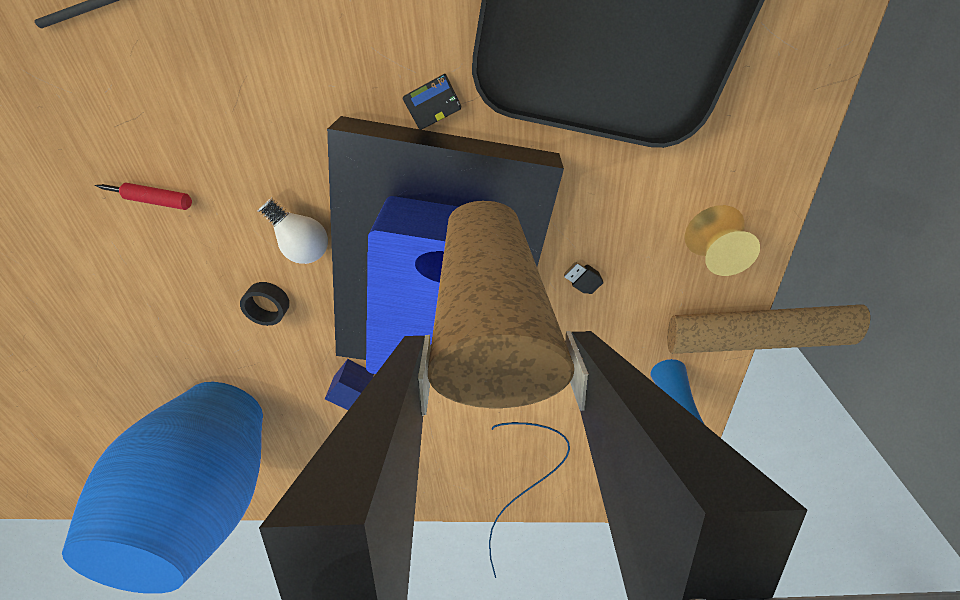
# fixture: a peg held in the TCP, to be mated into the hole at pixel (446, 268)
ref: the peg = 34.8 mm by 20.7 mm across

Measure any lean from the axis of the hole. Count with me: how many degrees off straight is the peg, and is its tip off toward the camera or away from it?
11 degrees, away from the camera.

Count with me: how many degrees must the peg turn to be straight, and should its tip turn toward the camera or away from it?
11 degrees, toward the camera.

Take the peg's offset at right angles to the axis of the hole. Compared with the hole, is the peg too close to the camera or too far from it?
Too close

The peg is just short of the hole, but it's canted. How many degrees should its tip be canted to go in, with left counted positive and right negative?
-2°

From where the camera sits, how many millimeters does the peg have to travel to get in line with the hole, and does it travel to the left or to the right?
16 mm, to the left

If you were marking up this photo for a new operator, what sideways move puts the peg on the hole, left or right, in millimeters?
Left, 16 mm

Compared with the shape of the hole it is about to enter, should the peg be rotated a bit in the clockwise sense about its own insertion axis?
Yes
